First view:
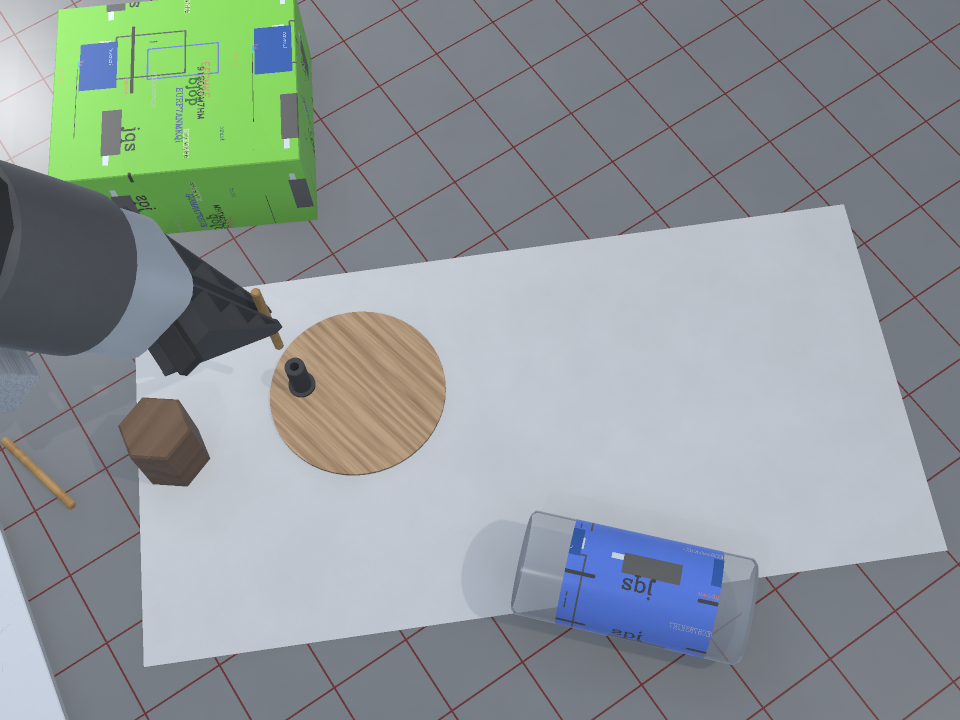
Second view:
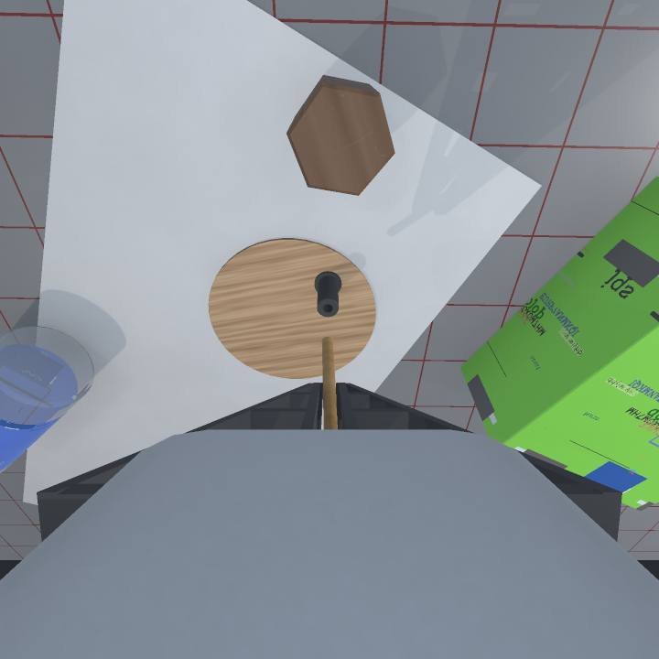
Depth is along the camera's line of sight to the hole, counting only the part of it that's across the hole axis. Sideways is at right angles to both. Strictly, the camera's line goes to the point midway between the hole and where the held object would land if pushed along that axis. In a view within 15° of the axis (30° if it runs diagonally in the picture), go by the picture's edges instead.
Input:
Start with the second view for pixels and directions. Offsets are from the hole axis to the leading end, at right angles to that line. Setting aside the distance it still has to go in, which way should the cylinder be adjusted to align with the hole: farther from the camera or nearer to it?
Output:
Farther
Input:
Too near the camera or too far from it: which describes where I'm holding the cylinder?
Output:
Too near the camera.
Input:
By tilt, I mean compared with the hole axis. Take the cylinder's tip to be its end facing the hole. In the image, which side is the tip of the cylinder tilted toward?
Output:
Left
